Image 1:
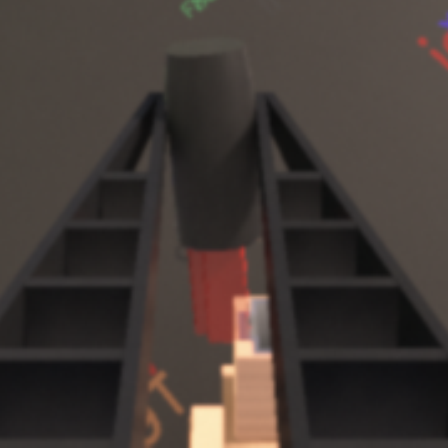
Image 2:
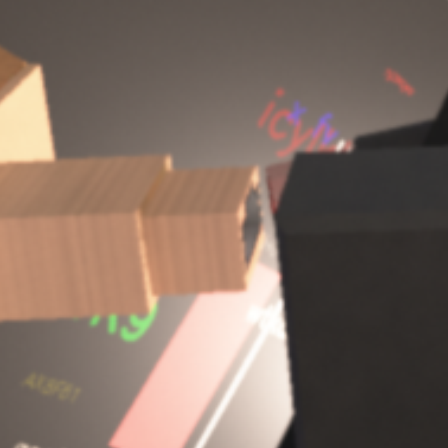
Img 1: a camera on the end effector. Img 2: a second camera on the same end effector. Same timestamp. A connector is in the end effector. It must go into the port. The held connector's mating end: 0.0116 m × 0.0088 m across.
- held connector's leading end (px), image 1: [229, 325]
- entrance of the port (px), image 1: [278, 325]
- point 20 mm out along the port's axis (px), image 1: [280, 221]
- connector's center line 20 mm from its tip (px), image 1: [218, 204]
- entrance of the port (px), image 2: [251, 226]
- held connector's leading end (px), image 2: [271, 203]
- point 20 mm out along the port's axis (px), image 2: [366, 221]
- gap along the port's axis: 5.5 mm
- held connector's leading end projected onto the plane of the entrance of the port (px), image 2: [238, 204]
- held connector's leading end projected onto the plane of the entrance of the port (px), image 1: [229, 354]

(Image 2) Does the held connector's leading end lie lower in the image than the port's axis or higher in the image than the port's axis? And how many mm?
higher, 3.7 mm

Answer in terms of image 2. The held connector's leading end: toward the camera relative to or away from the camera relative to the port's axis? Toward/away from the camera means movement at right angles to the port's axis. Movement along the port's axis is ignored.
toward

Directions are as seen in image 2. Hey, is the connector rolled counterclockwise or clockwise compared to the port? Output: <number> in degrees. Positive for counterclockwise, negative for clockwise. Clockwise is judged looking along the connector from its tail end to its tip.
0

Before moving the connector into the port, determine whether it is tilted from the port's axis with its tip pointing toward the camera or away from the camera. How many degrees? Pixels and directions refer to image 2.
toward, 8 degrees

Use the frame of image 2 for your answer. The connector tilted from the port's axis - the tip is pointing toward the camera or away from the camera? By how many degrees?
toward, 8 degrees

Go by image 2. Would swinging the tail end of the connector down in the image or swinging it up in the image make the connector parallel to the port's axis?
down

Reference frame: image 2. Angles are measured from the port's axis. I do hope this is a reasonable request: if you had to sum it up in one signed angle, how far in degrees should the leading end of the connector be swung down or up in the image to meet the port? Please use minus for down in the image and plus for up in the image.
+11°

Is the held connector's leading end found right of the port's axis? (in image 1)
no

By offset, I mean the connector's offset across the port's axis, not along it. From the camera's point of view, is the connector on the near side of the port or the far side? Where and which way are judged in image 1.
The near side.

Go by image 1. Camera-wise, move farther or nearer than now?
Farther
